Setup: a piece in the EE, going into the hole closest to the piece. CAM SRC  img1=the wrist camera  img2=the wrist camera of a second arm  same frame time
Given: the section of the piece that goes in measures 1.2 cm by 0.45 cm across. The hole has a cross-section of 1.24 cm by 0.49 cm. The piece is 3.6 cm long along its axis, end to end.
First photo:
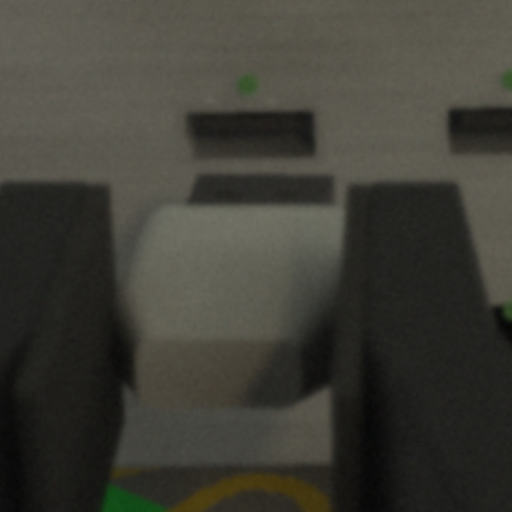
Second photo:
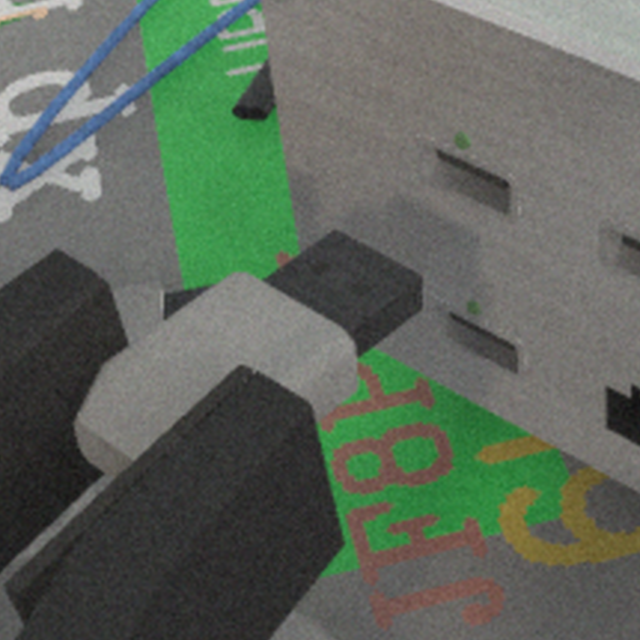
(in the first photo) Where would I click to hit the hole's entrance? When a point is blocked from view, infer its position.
(250, 135)
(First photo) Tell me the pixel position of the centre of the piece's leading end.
(266, 197)
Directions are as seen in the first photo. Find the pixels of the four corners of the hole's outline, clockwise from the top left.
(184, 112), (314, 110), (316, 157), (187, 159)
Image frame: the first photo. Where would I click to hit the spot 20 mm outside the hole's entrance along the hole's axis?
(229, 222)
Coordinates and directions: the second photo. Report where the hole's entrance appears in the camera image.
(466, 178)
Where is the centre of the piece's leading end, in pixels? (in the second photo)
(379, 267)
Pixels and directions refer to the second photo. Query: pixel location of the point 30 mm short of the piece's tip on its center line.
(160, 431)
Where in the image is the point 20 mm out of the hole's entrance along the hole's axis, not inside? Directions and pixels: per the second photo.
(341, 278)
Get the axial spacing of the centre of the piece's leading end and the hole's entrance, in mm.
17.4 mm
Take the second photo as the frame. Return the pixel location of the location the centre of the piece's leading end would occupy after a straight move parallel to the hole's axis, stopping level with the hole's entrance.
(486, 180)
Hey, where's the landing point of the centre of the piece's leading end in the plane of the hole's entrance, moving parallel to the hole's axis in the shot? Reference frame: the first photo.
(281, 124)
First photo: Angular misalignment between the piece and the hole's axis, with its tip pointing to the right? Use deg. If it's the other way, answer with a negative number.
+1
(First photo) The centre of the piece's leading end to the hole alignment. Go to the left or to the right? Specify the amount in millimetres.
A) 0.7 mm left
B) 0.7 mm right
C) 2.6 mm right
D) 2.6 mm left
D
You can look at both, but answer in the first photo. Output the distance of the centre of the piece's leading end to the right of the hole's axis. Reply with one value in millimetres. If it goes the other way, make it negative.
+2.6
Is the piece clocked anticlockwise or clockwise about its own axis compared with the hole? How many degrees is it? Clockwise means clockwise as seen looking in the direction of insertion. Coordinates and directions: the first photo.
clockwise, 1°
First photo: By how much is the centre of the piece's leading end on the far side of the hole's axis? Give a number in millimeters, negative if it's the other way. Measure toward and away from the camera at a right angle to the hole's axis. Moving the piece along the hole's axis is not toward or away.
-1.8
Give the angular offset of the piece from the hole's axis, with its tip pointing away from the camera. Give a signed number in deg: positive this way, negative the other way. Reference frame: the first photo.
+3
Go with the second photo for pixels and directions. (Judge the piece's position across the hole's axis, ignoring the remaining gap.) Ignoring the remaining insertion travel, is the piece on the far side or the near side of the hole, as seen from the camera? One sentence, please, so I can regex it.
It is on the near side.
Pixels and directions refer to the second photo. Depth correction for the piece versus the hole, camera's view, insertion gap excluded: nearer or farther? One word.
farther
